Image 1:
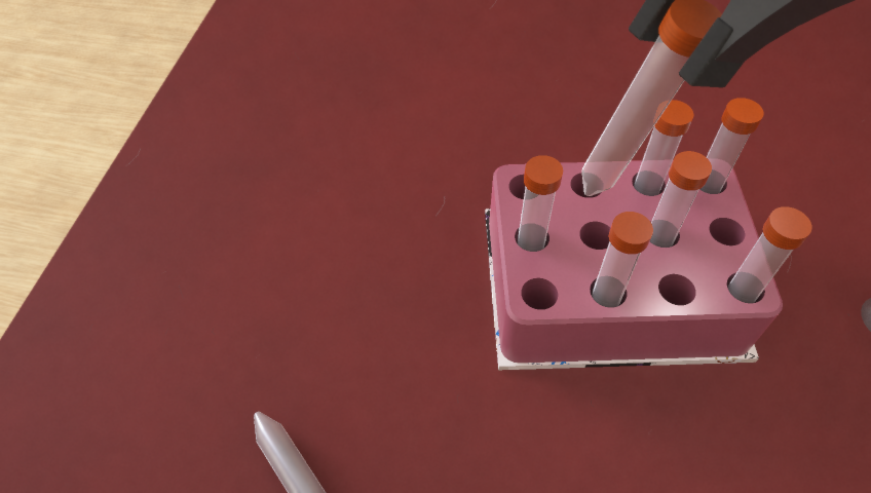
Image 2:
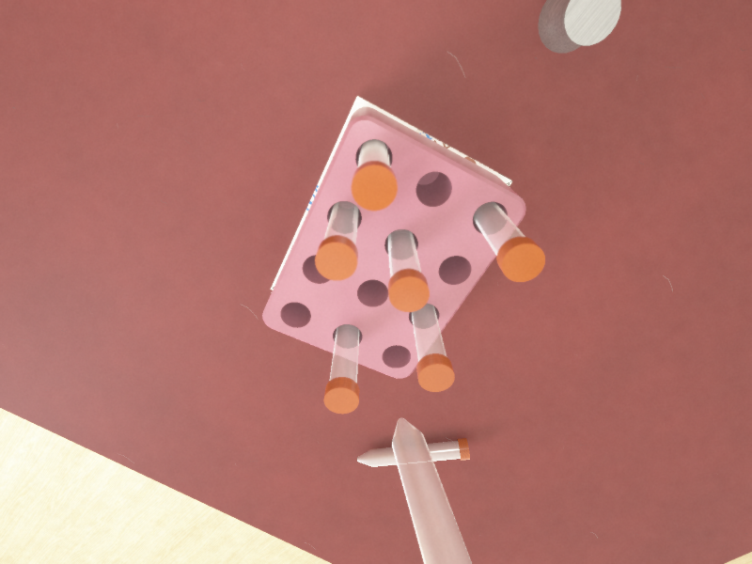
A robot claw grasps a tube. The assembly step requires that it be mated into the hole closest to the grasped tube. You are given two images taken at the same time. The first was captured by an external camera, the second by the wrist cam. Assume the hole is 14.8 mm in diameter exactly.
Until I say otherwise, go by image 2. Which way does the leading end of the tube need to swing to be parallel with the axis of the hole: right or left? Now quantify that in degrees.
right, 10°
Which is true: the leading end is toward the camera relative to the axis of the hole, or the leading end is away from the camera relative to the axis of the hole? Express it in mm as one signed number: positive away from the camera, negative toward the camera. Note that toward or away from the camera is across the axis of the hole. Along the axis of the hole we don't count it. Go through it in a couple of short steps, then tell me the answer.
Image 2: leading end at (401, 420), hole at (396, 356)
Image 1: leading end at (588, 192), hole at (539, 293)
Let g be the gap along the axis, d the offset away from image 2's camera, and s the offset to the right in image 2
s ≈ -0.1 mm
In image 2 it looks 23.8 mm out along the axis: 0.63 g + 0.78 d = 23.8
In image 1 it looks 37.4 mm out along the axis: 0.52 g - 0.65 d - 0.56 s = 37.4
Solving: g = 54.7 mm, d = -13.7 mm
Final answer: -13.7
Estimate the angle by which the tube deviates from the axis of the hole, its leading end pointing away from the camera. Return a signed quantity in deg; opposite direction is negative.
4
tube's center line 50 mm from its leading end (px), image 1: (648, 96)
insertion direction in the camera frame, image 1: [0.01, 0.58, 0.82]
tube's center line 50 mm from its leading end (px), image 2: (443, 551)
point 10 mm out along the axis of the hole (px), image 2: (397, 369)
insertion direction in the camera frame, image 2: [0.01, -0.47, 0.88]
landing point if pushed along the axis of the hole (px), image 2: (394, 335)
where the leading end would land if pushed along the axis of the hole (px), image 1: (565, 277)
